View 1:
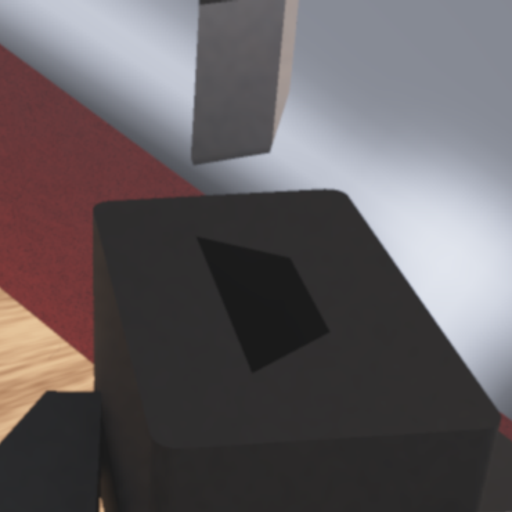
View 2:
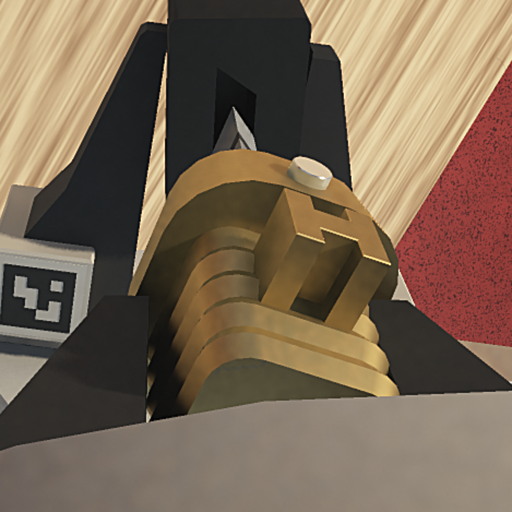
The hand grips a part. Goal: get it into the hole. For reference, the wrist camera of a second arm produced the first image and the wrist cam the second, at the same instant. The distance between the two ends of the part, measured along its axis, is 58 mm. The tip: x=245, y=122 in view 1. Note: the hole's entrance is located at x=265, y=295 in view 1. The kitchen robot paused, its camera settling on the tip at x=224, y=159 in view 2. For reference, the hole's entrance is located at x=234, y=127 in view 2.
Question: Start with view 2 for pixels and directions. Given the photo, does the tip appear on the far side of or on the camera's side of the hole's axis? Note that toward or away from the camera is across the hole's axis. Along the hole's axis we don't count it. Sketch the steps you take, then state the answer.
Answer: View 2: tip at x=224, y=159, hole at x=234, y=127
View 1: tip at x=245, y=122, hole at x=265, y=295
Let g be the gap along the axis, d the offset away from view 2's camera, and s the offset to the right in view 2
s ≈ -1.9 mm
In view 2 it looks 3.9 mm out along the axis: 0.39 g + 0.92 d + 0.02 s = 3.9
In view 1 it looks 10.1 mm out along the axis: 0.88 g - 0.43 d + 0.22 s = 10.1
Solving: g = 11.6 mm, d = -0.7 mm
Answer: Camera's side

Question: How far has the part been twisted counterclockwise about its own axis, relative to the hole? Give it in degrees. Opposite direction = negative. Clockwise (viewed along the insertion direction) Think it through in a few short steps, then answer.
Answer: Across its tip, its midline runs from x=211, y=154 to x=238, y=163
Matched to the hole, that would run from x=210, y=159 to x=239, y=159
So it's rolled about 20° clockwise
Answer: -20

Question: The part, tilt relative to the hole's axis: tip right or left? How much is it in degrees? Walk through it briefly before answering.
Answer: Tip at x=224, y=159
50 mm back along its center line: x=261, y=392
If it were straight, that would be at x=257, y=392
The difference has a component of 4.3 px right
At about 11.43 px/mm, that's 4.3 / 11.43 = 0.4 mm
Its tail end leans asin(0.4 / 50) = 0° that way
Answer: 0°
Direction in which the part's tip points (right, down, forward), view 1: [0.02, 0.84, 0.55]
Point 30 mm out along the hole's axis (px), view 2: x=250, y=225
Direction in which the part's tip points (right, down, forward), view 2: [0.06, -0.53, 0.85]
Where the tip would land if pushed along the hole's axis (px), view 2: x=220, y=125
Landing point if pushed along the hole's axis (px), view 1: x=233, y=295
